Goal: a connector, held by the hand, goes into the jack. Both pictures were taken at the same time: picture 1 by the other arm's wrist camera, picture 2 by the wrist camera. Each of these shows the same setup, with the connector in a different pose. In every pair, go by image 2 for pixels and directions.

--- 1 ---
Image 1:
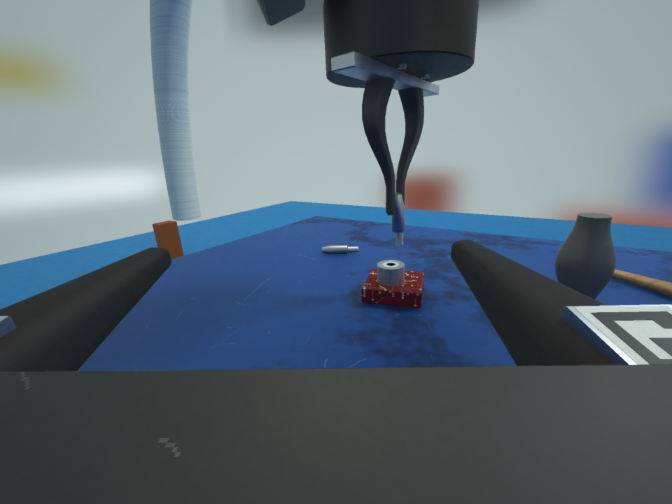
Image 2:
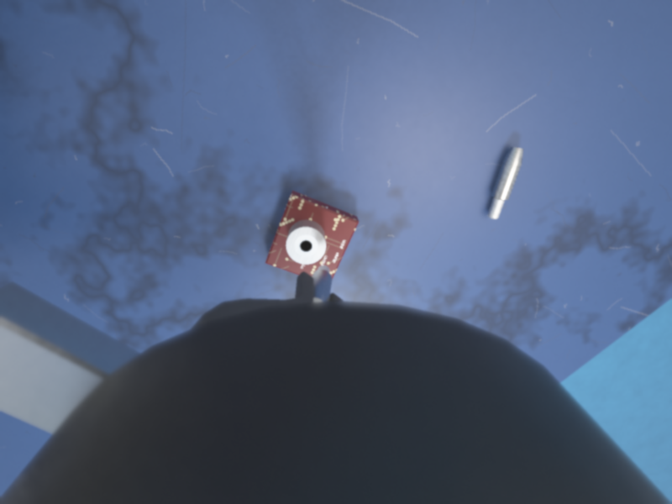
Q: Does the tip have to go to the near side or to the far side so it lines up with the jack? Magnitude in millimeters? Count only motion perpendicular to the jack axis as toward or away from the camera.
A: 8 mm to the near side
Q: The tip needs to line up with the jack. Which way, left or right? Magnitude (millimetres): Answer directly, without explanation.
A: 8 mm left
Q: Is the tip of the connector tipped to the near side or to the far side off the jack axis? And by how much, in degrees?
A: 5° to the far side
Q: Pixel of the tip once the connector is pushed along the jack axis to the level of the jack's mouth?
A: (323, 261)
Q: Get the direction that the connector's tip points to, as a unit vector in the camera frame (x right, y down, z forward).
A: [0.04, -0.28, 0.96]
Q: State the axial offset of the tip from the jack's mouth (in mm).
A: 11

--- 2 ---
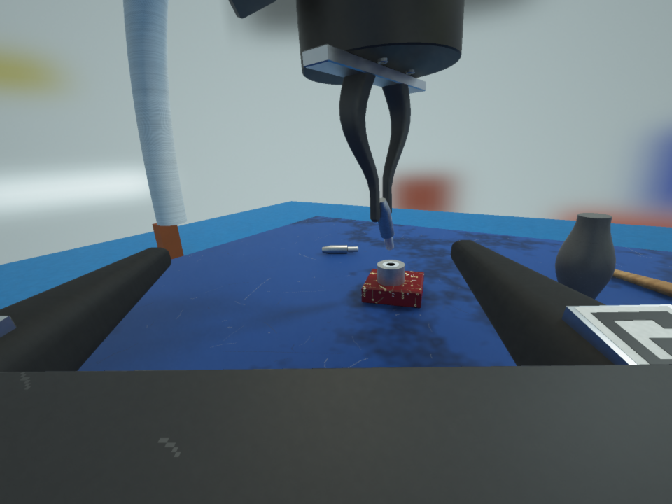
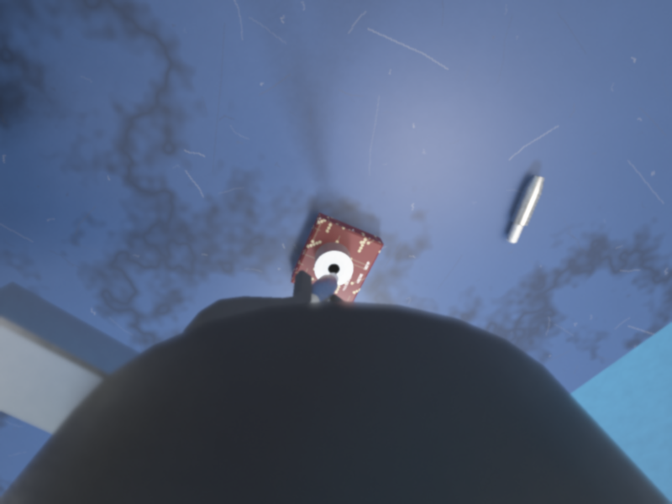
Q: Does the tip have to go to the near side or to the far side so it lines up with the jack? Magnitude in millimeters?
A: 1 mm to the far side
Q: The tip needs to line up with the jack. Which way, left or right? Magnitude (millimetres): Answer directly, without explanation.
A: 1 mm right
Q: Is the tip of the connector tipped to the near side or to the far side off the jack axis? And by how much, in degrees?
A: 16° to the far side
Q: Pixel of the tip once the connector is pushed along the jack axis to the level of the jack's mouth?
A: (331, 267)
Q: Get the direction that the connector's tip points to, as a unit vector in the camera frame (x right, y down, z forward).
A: [0.20, -0.15, 0.97]
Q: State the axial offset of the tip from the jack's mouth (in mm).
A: 12
